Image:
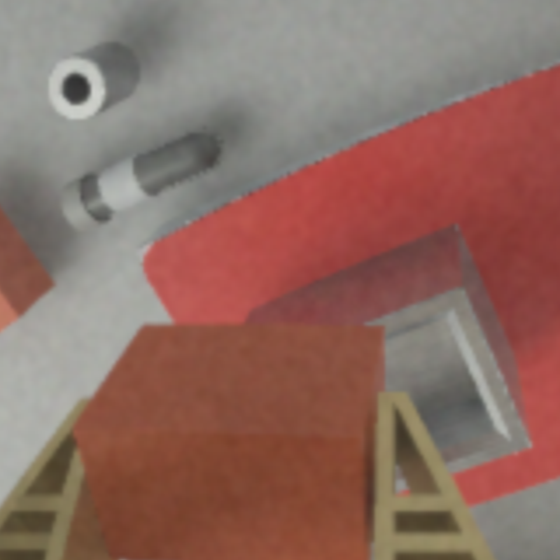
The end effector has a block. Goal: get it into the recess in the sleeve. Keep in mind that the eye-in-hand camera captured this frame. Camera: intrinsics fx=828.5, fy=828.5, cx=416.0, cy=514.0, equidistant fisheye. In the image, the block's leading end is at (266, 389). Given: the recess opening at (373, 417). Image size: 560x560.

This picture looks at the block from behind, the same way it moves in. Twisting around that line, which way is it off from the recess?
Clockwise.
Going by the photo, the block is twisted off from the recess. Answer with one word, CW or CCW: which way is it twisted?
CW
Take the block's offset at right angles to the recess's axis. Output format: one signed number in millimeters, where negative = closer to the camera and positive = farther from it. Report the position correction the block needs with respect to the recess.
12.0
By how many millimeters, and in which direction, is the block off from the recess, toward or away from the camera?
12.0 mm toward the camera
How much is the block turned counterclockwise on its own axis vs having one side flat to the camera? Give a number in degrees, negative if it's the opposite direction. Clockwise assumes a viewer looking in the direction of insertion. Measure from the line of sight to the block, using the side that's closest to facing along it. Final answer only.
23.6
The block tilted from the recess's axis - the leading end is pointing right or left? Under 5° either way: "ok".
ok
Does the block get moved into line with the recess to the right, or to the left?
right
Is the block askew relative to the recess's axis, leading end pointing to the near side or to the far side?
Near side
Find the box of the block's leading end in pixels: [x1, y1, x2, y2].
[142, 323, 386, 454]
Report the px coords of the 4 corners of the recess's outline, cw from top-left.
(249, 401), (446, 322), (497, 435), (311, 501)
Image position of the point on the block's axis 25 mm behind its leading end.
(226, 492)
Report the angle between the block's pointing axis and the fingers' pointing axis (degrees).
23.8°
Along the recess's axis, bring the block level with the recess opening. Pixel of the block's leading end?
(285, 336)
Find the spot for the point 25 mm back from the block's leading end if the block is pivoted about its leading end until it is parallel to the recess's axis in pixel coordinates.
(233, 486)
